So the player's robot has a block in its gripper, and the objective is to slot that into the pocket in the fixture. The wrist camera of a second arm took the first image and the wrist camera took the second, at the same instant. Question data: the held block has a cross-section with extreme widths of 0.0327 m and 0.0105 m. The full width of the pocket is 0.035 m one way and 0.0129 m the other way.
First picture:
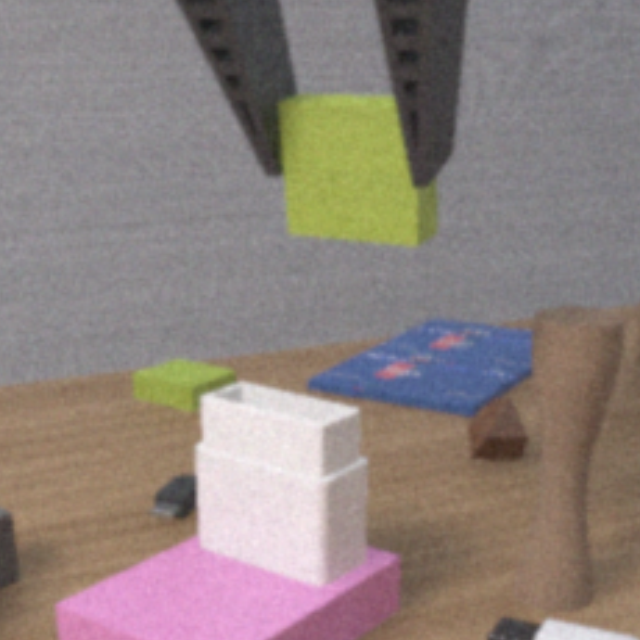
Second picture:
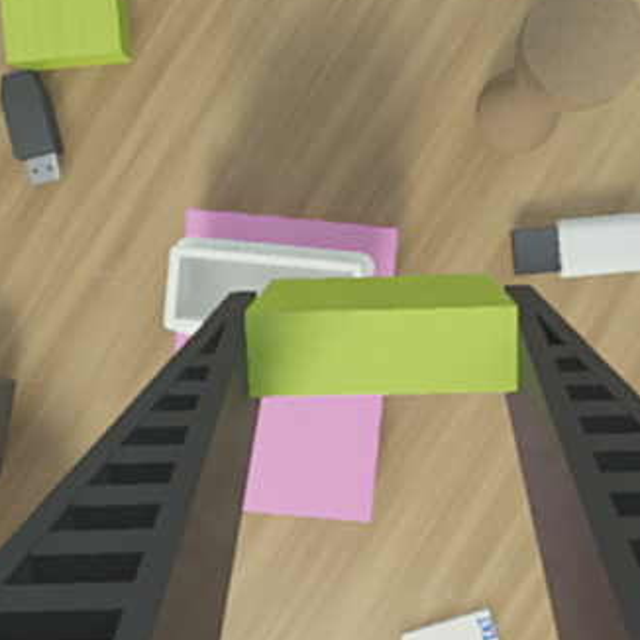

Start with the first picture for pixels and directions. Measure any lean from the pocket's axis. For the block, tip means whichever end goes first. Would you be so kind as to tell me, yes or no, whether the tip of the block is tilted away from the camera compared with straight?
Yes
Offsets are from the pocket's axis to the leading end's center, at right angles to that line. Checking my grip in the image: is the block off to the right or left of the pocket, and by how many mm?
Right, 19.7 mm
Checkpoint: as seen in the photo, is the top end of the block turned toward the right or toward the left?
left
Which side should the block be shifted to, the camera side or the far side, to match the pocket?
The far side, 12.4 mm.
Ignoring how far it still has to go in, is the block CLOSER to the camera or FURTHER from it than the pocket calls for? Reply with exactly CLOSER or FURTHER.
CLOSER
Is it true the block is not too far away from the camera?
Yes
